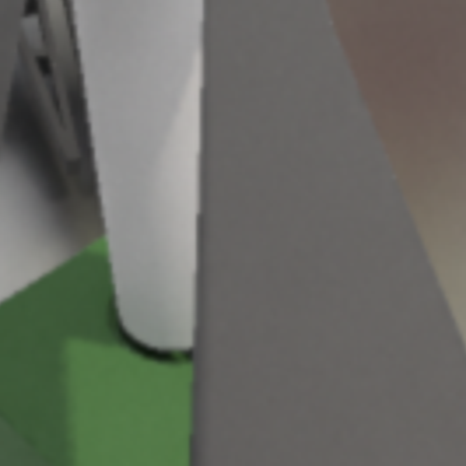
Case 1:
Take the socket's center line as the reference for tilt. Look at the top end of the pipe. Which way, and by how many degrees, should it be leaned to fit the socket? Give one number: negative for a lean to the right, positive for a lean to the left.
-4°

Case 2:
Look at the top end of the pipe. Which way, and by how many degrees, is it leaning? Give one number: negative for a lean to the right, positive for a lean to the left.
+4°
